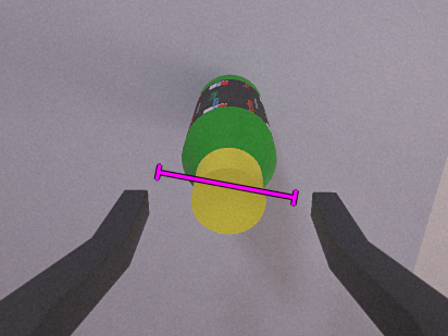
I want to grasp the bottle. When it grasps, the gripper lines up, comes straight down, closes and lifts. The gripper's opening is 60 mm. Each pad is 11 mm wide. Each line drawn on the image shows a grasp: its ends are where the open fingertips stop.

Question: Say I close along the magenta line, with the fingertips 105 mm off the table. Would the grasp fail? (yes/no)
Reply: no
